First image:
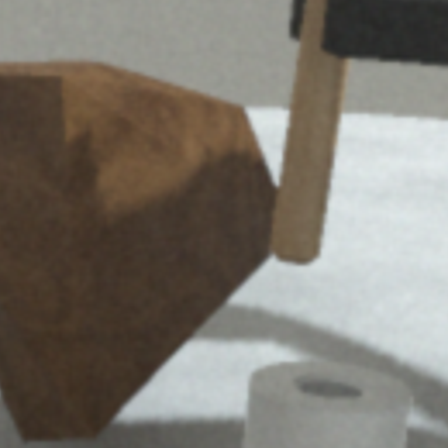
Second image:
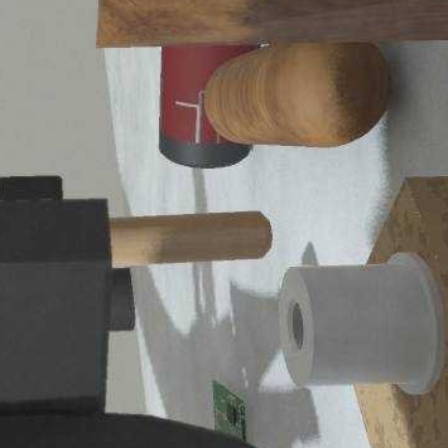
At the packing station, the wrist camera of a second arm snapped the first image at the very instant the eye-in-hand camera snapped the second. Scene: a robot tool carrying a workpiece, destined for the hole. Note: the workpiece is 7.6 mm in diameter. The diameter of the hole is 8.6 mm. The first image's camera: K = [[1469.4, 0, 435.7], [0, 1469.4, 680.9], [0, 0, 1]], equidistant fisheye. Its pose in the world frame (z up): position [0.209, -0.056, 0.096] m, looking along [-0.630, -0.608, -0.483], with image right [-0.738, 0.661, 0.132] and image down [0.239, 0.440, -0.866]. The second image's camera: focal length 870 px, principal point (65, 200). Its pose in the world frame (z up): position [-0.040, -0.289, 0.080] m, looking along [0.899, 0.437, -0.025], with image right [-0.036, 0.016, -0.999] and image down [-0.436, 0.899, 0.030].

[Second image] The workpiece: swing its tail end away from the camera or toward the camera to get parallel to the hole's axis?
away
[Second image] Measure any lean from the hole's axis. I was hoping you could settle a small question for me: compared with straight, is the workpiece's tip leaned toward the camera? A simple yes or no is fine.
No
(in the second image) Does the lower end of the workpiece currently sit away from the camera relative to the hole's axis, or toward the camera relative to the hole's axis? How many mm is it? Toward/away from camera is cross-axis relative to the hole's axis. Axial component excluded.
toward, 23 mm
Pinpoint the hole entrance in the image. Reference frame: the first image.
(330, 385)
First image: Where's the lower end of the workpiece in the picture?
(293, 260)
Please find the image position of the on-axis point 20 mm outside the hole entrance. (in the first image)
(347, 239)
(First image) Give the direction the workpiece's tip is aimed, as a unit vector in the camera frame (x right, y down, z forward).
[-0.17, 0.88, 0.45]
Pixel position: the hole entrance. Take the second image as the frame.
(295, 326)
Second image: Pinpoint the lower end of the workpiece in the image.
(267, 234)
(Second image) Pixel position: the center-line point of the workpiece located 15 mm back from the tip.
(172, 239)
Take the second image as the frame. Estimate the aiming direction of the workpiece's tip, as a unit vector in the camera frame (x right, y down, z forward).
[1.00, -0.05, 0.07]
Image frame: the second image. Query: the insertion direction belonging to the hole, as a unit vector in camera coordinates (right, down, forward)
[1.00, -0.03, 0.03]
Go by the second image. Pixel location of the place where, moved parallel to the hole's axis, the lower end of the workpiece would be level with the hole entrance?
(331, 232)
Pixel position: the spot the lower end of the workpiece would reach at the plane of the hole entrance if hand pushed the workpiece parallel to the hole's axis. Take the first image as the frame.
(286, 325)
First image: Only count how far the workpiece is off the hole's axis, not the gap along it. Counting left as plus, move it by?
-7 mm
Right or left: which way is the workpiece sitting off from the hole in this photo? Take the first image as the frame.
left
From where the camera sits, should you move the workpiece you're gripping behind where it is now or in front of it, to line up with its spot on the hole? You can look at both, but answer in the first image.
In front
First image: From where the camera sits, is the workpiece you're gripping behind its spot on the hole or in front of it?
Behind
